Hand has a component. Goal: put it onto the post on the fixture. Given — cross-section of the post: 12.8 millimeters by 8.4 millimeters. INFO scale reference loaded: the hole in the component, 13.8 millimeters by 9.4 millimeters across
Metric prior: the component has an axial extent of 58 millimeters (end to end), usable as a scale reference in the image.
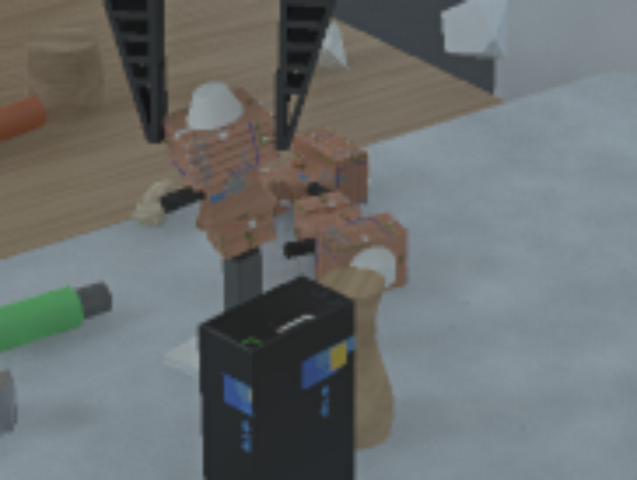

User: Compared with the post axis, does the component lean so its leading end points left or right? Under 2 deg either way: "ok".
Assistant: Right

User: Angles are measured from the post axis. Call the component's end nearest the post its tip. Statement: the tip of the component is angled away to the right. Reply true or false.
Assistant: true

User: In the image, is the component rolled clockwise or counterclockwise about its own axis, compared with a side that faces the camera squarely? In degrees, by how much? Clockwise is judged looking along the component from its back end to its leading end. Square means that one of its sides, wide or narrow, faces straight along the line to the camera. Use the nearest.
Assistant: Can't tell exactly from this view: probably between 2 deg counterclockwise and 30 deg counterclockwise. A closer look or another angle would help.

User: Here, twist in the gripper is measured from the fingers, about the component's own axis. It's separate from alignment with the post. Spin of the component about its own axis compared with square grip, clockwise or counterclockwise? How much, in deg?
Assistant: Can't tell exactly from this view: probably between 11 deg counterclockwise and 39 deg counterclockwise. A closer look or another angle would help.

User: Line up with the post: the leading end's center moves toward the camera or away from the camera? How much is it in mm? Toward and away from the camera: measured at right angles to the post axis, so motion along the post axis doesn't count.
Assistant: Unclear from this view: probably between 9.0 mm toward and 2.0 mm away. A closer look or another angle would help.

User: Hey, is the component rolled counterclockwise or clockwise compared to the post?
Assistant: Clockwise

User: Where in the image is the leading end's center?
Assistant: x=242, y=238

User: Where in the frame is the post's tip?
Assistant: x=242, y=252

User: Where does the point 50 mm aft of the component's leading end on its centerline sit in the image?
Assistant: x=214, y=111

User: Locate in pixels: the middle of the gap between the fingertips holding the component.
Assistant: x=220, y=140

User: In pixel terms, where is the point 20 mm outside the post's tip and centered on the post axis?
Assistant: x=240, y=198

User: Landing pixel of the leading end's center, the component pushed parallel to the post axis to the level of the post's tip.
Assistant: x=242, y=252
